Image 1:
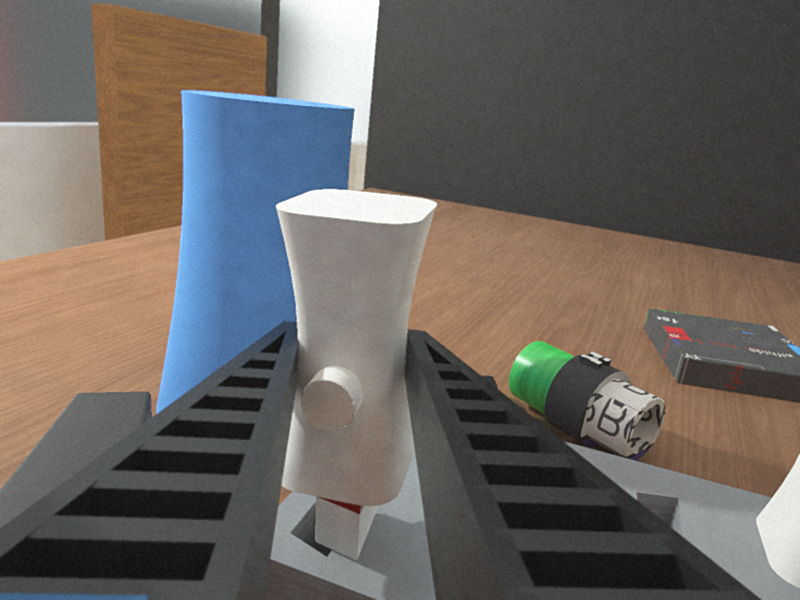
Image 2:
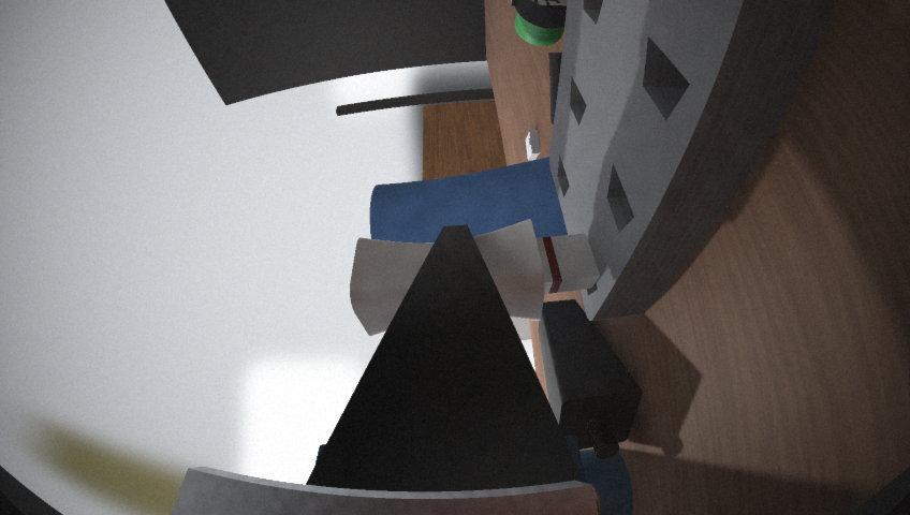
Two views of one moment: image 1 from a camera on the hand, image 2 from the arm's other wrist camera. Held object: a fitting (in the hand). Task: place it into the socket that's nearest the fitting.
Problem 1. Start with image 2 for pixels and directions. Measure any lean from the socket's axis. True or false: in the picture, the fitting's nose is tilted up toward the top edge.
True
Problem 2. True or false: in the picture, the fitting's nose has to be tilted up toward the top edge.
False
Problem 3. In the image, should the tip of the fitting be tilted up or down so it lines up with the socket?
down
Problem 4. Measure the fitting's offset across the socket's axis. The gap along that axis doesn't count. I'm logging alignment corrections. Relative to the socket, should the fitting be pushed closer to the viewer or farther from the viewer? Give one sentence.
It should be pushed farther from the viewer.
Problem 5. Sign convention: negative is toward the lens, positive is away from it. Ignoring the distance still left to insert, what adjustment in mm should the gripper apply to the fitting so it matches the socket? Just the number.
5
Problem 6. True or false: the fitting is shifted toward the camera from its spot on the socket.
True
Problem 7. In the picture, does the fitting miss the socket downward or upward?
It misses upward in the picture.
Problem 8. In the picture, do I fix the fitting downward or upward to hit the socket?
Fix it downward in the picture.
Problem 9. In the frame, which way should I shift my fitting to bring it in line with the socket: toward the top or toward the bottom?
bottom
